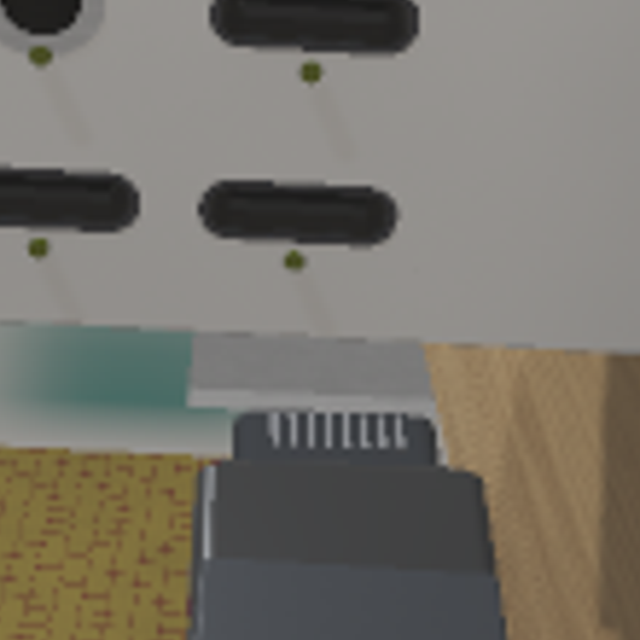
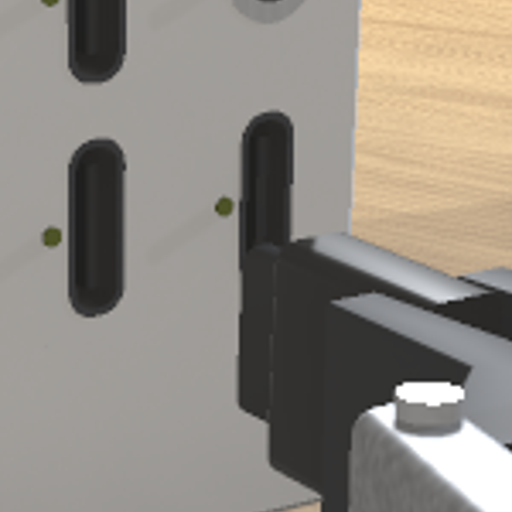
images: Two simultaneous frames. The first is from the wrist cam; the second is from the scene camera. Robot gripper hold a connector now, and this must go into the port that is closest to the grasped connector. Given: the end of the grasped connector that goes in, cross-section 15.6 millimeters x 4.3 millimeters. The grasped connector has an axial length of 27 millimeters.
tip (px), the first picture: [334, 431]
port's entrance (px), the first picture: [298, 213]
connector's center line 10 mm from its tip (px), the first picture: [339, 530]
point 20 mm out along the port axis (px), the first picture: [297, 363]
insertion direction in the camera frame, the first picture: [-0.02, -0.44, 0.90]
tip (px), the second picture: [256, 328]
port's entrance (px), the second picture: [96, 228]
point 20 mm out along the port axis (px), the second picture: [214, 277]
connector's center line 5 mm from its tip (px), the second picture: [290, 343]
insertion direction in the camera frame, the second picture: [-0.49, -0.33, 0.81]
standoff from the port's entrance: 27 mm
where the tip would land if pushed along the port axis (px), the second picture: [94, 257]
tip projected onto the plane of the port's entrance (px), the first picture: [329, 217]
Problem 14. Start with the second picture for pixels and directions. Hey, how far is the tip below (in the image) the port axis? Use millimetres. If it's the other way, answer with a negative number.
3
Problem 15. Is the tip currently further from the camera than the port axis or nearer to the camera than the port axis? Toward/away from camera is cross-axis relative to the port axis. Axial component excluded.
further
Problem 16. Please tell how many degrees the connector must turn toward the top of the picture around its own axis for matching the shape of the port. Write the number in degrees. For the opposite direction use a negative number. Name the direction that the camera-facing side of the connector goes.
0
